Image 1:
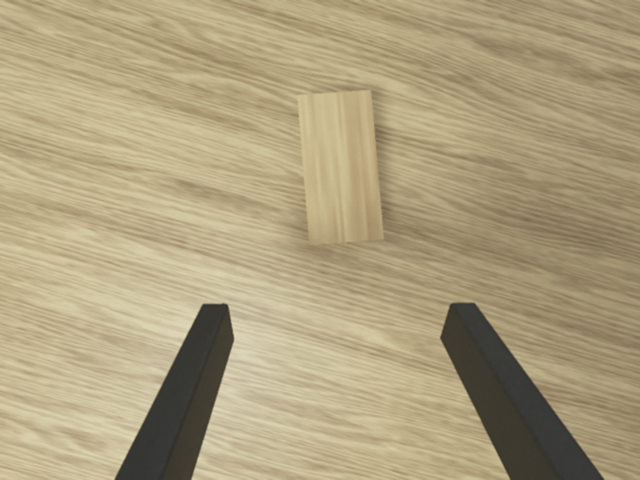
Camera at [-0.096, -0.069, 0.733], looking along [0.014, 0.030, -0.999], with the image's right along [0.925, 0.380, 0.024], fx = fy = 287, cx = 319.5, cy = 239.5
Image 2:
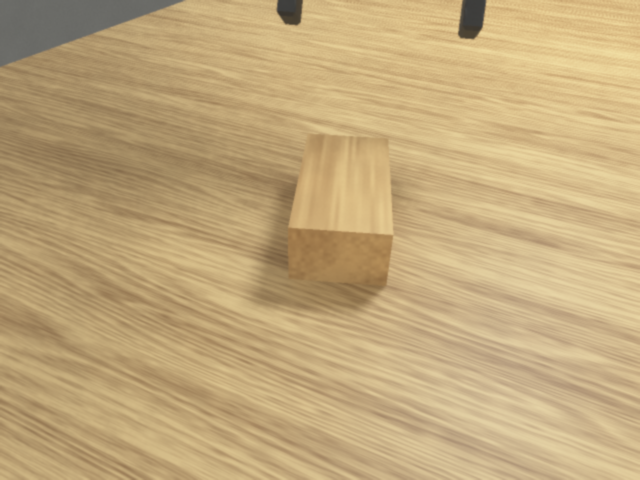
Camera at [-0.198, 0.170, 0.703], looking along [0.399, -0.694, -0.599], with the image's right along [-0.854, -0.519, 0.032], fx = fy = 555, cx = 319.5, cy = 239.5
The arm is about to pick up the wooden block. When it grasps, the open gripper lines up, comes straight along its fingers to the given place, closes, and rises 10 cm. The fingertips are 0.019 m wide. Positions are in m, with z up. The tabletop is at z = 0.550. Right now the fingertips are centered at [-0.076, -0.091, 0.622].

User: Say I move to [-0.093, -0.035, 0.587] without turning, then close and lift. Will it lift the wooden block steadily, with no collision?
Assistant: No.
